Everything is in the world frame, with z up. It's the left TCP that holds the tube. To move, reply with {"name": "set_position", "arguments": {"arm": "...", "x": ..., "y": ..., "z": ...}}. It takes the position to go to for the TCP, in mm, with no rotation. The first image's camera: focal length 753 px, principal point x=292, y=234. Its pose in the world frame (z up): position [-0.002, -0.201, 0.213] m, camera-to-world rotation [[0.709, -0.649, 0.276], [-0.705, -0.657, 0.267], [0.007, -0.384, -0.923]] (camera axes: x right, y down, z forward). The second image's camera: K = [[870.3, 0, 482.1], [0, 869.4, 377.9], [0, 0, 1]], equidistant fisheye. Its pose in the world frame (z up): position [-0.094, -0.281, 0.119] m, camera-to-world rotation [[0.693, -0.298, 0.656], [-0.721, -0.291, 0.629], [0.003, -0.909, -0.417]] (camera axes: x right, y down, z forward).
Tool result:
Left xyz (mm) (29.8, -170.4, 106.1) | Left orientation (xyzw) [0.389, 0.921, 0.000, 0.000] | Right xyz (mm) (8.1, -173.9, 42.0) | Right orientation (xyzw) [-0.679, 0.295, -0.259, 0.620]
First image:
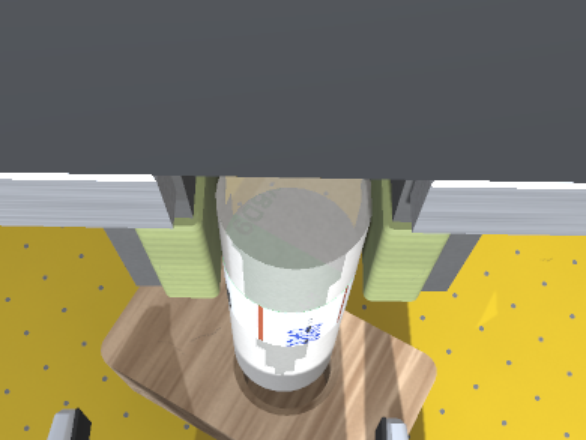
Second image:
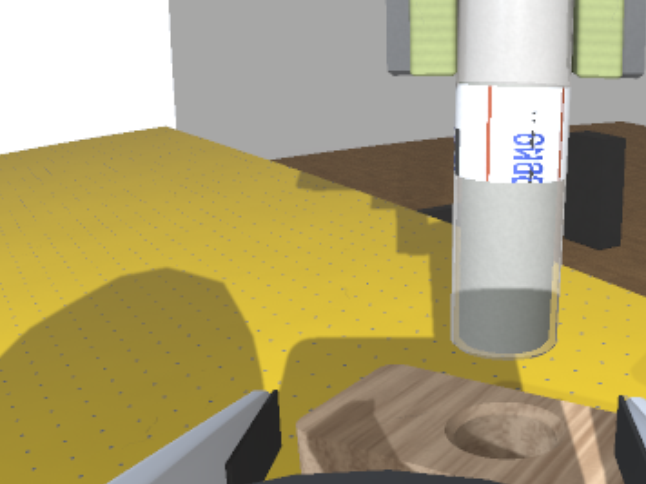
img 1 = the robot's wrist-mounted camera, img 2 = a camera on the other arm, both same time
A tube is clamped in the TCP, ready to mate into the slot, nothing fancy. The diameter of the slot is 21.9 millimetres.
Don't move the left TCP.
{"name": "set_position", "arguments": {"arm": "left", "x": 29.8, "y": -170.4, "z": 106.1}}
